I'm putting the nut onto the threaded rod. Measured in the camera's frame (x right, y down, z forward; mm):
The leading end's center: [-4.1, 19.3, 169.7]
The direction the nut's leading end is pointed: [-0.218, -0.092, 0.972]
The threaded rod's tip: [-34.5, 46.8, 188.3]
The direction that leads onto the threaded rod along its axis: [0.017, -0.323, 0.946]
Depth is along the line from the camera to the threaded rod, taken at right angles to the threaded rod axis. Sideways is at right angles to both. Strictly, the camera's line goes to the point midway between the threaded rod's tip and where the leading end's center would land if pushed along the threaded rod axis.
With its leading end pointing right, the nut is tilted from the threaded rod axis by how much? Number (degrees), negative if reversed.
-10.0
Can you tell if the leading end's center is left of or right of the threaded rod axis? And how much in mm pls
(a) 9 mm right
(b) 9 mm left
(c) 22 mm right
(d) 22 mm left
c
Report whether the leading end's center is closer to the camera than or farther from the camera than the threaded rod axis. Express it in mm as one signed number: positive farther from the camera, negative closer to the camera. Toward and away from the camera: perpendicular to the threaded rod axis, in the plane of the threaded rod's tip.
-38
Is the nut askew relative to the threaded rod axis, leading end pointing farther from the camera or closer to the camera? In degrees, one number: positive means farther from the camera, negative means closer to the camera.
16.3
